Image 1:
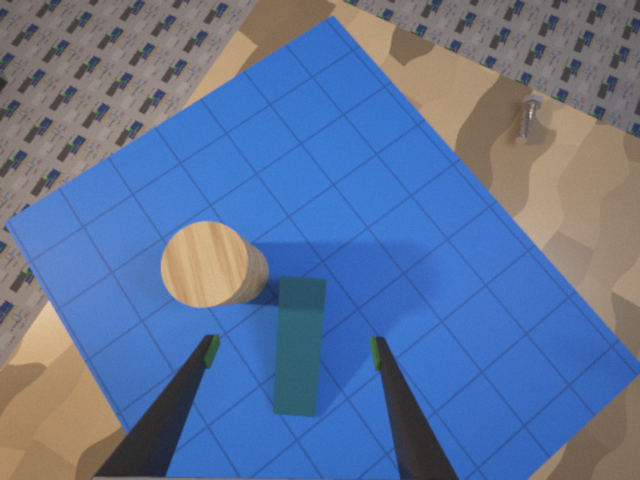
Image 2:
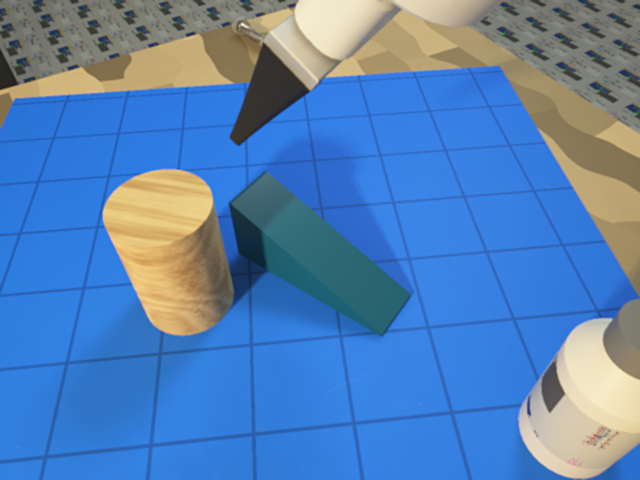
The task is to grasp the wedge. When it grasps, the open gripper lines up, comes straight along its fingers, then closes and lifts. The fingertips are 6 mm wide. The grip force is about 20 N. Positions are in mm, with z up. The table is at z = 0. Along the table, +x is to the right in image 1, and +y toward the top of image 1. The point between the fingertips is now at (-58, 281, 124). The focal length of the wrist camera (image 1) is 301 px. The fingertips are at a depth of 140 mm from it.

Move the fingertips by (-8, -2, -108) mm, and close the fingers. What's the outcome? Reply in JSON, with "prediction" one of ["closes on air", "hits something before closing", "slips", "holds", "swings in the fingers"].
{"prediction": "holds"}
